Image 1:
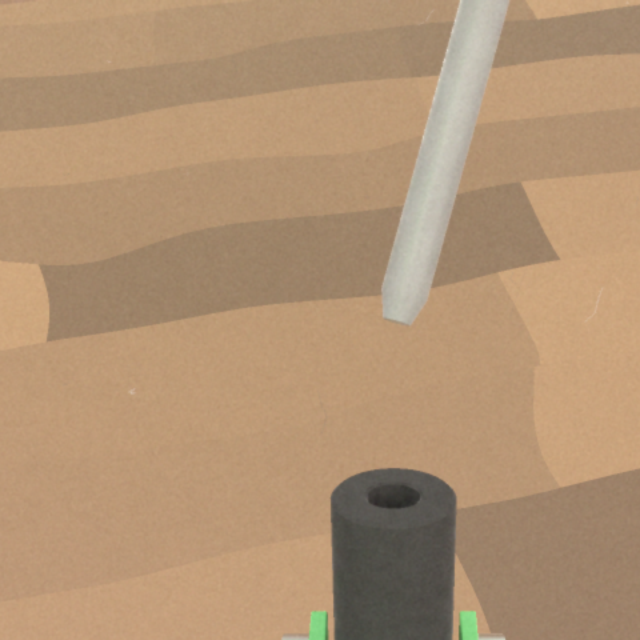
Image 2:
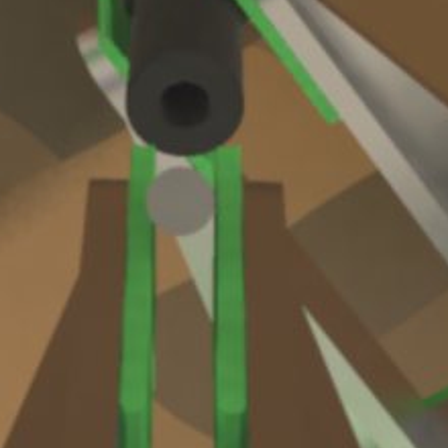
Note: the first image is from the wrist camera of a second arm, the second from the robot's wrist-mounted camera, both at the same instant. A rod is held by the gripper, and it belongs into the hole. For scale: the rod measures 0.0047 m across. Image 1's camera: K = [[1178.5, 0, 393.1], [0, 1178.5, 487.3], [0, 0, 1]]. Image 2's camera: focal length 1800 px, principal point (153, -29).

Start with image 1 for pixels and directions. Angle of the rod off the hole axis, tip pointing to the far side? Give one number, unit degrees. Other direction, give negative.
-26
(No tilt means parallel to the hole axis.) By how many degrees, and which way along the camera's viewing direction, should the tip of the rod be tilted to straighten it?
26° away from the camera
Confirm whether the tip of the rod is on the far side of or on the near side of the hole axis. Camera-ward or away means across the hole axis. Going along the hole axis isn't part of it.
near side
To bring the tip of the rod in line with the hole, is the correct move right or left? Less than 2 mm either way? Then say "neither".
neither
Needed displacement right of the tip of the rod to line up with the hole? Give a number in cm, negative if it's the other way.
-0.03
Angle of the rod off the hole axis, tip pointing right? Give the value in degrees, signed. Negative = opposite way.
-15
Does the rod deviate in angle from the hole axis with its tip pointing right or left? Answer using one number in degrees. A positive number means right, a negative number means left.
-15
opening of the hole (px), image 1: (393, 494)
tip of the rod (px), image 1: (396, 322)
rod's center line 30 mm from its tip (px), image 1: (476, 30)
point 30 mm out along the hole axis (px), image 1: (393, 223)
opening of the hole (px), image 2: (184, 105)
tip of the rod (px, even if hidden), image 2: (192, 201)
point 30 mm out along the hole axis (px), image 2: (181, 240)
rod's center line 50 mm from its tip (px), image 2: (184, 201)
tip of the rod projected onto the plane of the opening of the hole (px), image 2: (194, 113)
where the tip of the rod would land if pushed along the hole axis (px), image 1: (396, 501)
